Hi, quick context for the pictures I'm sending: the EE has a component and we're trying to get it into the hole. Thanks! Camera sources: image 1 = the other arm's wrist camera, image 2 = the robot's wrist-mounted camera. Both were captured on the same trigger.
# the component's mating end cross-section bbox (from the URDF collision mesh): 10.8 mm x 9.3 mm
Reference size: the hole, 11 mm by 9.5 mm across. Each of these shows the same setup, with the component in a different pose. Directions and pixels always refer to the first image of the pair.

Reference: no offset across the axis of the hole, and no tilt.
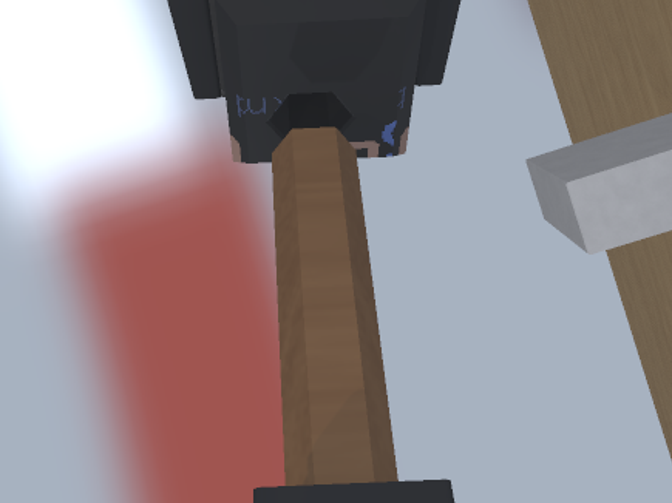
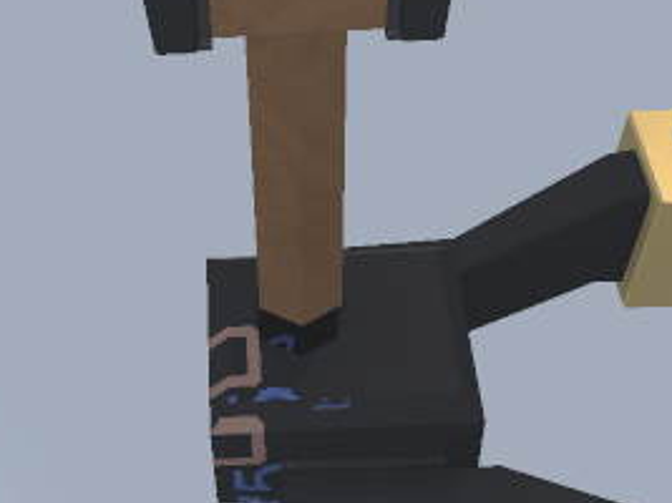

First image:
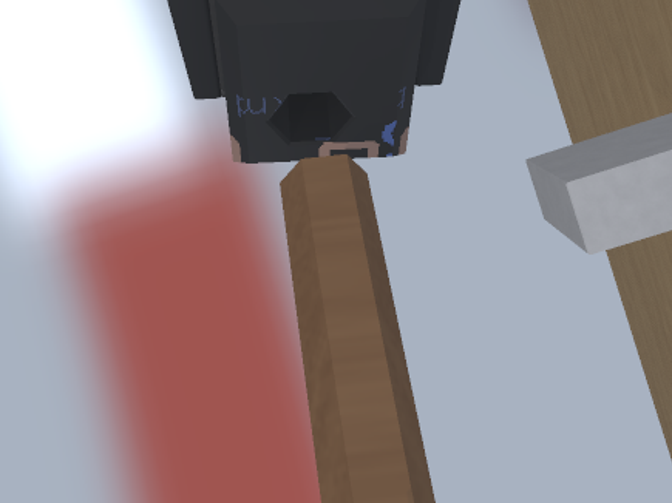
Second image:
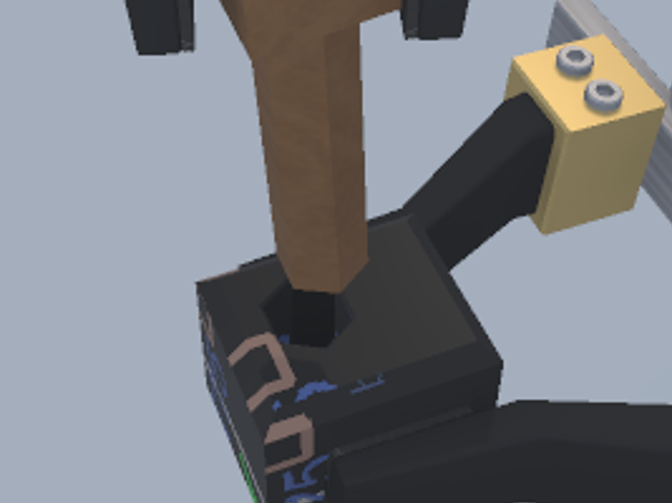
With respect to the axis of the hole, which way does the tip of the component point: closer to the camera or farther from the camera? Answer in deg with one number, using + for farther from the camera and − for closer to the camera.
-5
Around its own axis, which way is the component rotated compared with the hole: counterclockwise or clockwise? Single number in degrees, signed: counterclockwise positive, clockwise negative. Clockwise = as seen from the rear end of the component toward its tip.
0
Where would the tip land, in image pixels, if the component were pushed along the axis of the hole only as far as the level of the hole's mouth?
[317, 111]

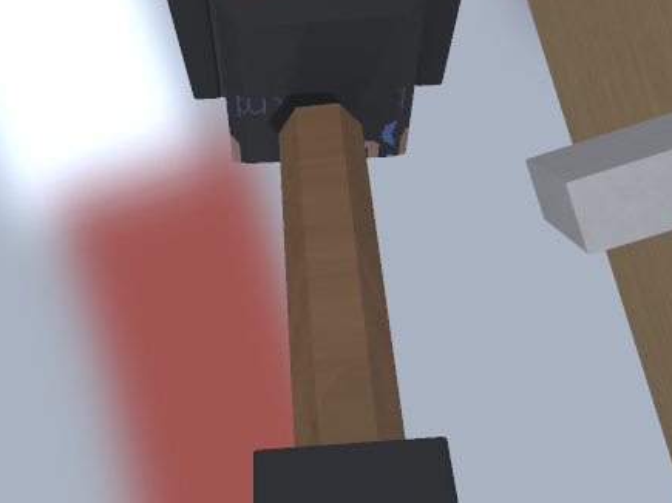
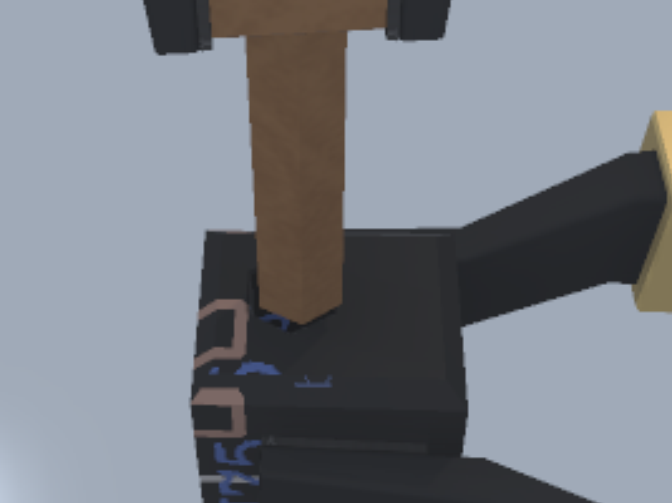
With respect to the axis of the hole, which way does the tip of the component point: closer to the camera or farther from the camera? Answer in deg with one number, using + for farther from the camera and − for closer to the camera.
0
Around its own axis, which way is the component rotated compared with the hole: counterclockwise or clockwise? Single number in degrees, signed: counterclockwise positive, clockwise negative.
5
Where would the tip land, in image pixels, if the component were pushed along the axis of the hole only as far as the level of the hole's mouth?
[318, 114]

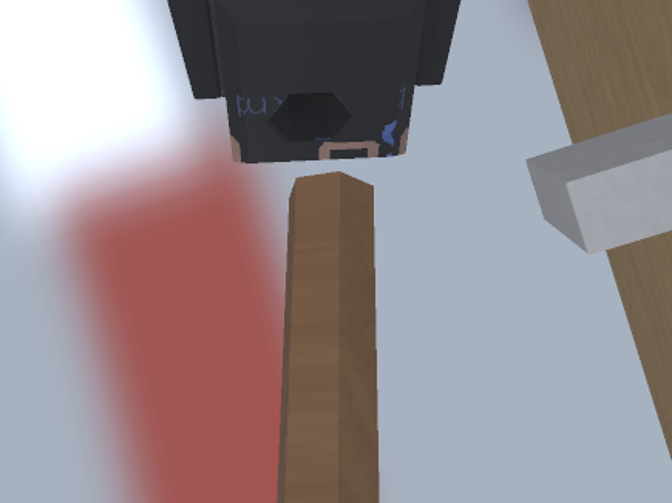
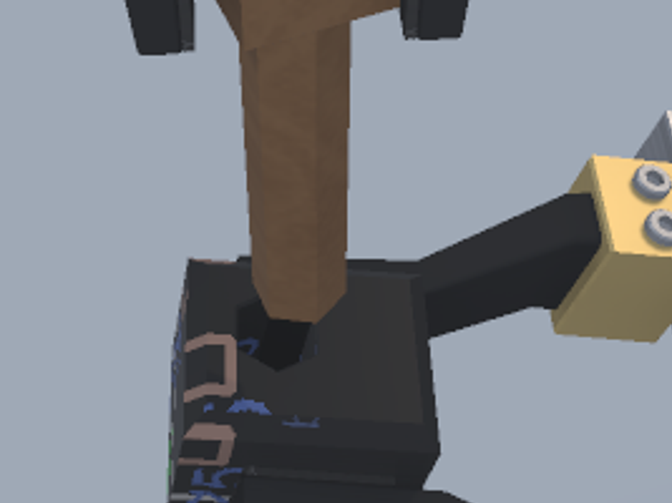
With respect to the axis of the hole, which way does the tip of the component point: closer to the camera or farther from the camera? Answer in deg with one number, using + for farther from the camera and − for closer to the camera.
-9
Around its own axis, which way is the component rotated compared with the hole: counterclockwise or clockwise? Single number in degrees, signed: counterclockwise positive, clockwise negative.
20
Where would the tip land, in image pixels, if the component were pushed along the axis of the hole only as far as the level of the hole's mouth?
[323, 116]
